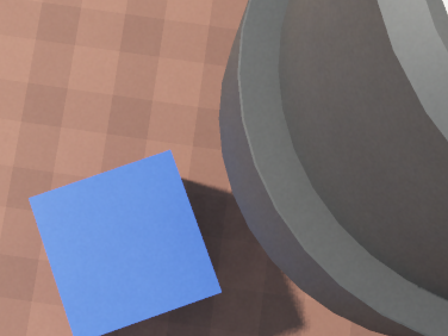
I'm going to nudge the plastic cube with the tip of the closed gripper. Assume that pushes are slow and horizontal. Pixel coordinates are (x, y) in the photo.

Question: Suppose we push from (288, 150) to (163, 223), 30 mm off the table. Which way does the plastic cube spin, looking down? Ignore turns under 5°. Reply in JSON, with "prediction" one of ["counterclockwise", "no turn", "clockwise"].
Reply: {"prediction": "no turn"}
